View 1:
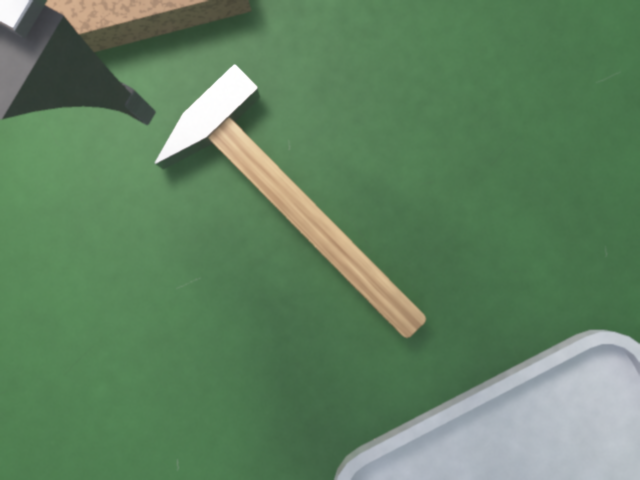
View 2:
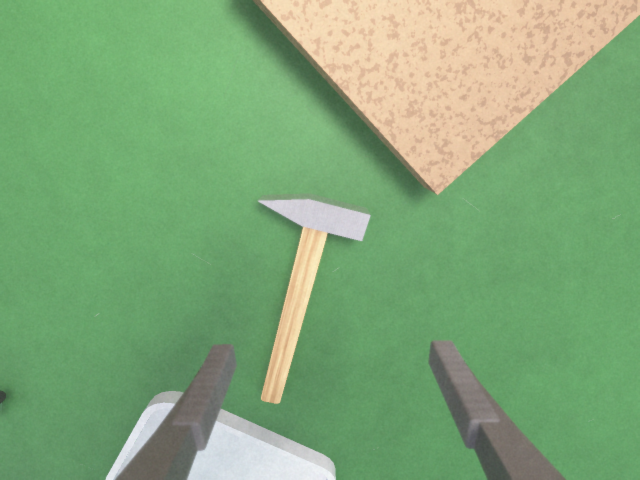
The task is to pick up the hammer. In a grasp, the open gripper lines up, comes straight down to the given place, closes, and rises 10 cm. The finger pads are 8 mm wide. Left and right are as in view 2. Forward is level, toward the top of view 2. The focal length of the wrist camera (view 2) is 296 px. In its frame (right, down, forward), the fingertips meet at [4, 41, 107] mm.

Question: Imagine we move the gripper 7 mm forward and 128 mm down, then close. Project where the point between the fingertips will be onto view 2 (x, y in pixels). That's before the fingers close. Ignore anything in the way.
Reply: [328, 227]

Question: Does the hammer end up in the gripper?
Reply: No.

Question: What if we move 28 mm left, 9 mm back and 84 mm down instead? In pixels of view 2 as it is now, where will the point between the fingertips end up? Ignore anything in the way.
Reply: [284, 271]

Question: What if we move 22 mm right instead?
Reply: [393, 354]

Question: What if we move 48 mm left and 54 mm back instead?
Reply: [217, 454]
